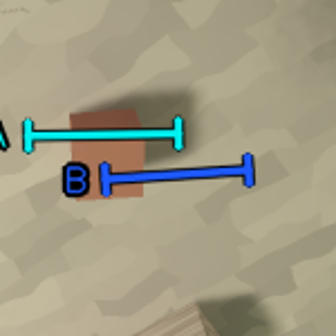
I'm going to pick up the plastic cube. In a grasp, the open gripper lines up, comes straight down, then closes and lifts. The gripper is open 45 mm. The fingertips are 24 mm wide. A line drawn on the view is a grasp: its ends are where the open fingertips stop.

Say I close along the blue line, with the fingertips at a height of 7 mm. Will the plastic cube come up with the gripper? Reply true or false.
false
